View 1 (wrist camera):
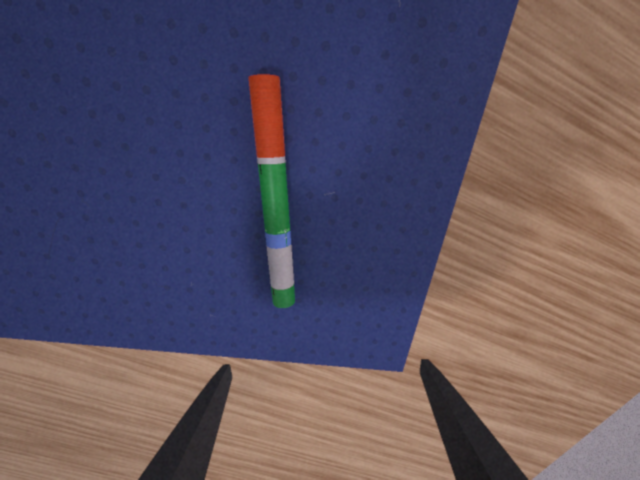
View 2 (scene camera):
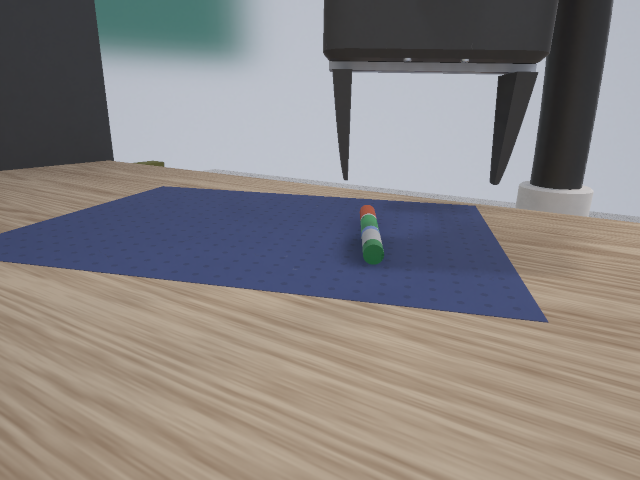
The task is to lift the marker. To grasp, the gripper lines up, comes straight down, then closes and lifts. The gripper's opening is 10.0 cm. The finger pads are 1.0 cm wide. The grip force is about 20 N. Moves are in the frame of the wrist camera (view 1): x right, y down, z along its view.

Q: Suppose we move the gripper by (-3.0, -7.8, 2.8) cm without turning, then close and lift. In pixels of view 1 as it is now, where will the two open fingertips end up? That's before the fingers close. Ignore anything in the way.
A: (198, 225) and (355, 220)

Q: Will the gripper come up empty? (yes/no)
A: no

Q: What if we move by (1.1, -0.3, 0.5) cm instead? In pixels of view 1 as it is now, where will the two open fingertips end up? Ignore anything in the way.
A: (254, 361) and (437, 356)

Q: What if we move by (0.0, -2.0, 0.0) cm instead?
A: (231, 332) and (420, 327)
